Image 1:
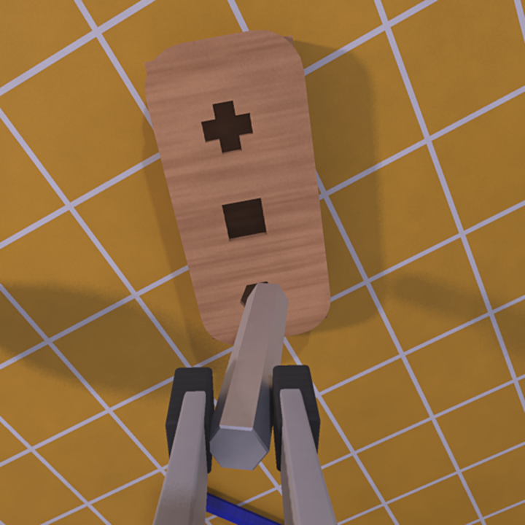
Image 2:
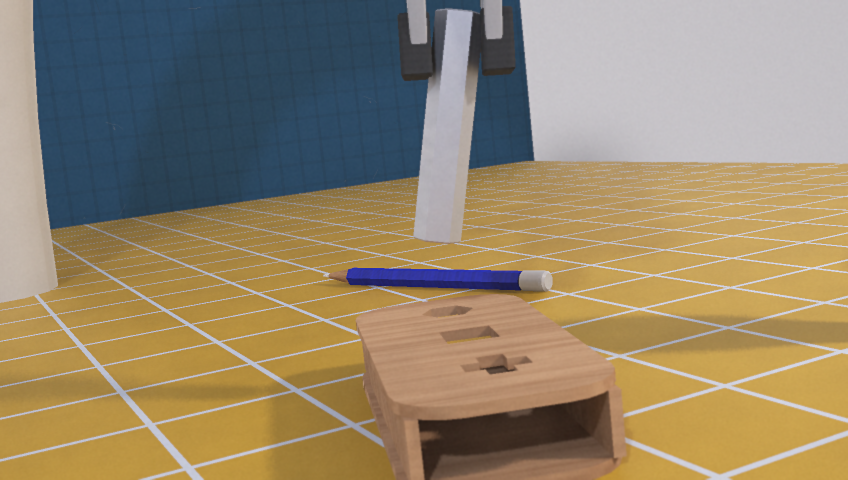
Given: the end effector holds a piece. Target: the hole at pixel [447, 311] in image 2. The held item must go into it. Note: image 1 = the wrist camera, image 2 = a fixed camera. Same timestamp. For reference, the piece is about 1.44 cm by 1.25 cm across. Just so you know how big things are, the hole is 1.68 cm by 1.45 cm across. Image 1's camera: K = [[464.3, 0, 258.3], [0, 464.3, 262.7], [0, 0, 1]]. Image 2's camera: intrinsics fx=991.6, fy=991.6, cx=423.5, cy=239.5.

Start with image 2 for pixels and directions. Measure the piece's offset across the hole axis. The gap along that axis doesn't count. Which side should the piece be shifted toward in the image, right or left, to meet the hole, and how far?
Right, 1.0 mm

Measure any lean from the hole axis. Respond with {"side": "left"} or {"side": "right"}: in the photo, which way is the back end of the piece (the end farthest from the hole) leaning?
{"side": "right"}

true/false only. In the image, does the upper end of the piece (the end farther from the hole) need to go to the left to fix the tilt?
true

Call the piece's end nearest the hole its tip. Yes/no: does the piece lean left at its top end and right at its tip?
no

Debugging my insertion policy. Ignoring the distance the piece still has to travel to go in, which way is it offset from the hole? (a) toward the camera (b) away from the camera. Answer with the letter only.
a

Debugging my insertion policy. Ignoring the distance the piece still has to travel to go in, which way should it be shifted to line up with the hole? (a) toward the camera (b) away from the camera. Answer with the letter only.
b
